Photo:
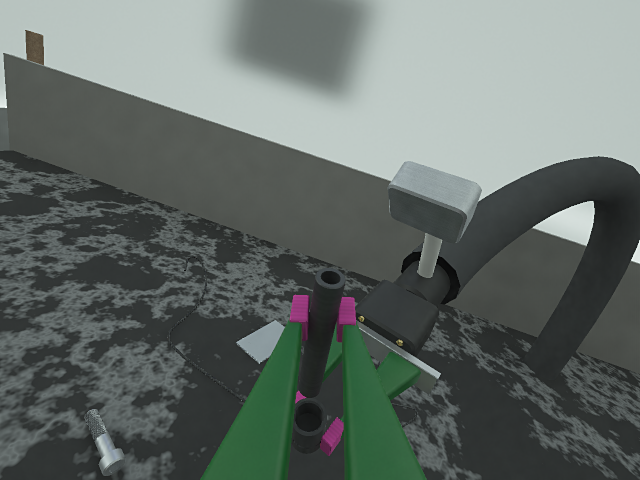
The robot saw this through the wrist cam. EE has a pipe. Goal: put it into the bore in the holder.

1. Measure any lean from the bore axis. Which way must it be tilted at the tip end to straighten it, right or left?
right

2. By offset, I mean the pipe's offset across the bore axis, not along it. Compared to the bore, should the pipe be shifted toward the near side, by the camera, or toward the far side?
Toward the near side, 5.2 mm.

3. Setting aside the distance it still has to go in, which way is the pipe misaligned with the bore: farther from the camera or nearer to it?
Farther

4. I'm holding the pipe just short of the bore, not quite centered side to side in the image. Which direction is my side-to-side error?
Leftward.

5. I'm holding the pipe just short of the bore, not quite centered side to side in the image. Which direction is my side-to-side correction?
Rightward.

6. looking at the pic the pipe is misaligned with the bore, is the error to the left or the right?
to the left
